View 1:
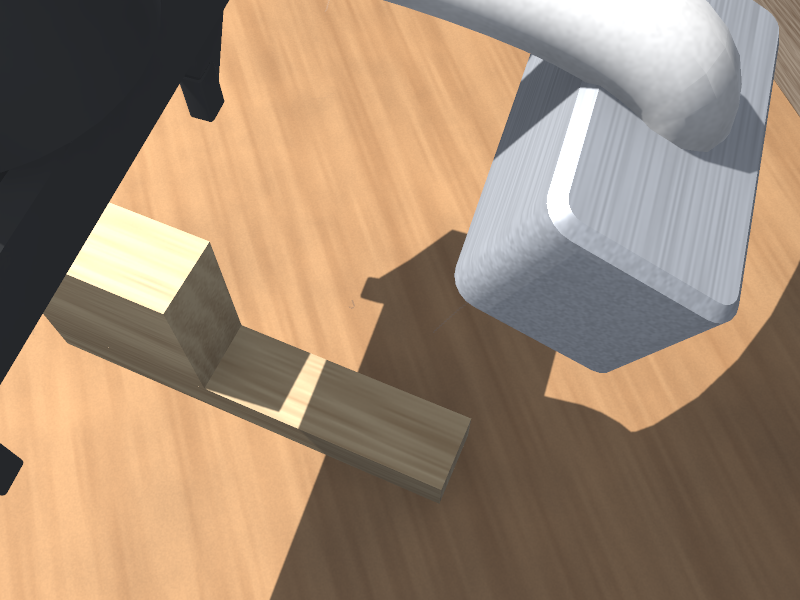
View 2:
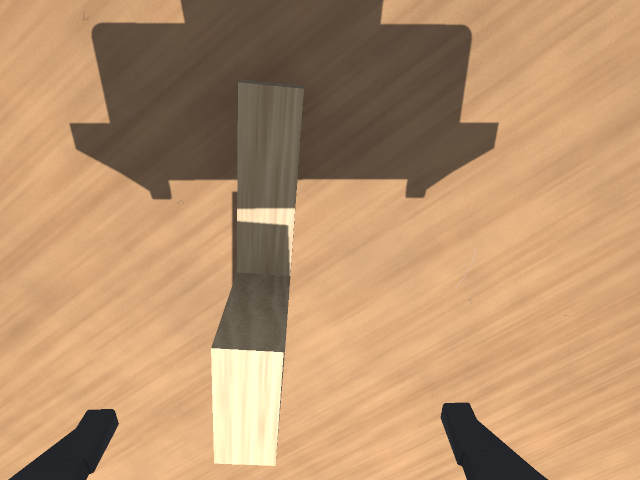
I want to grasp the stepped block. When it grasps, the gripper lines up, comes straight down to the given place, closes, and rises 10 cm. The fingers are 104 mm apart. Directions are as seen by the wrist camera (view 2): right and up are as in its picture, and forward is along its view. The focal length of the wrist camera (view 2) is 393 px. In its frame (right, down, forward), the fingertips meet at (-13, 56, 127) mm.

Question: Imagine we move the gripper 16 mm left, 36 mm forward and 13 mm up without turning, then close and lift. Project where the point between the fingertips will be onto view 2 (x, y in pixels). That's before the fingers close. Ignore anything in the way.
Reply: (251, 342)

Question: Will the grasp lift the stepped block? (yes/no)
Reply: yes

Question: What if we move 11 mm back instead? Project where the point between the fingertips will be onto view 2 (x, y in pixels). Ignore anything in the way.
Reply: (277, 431)
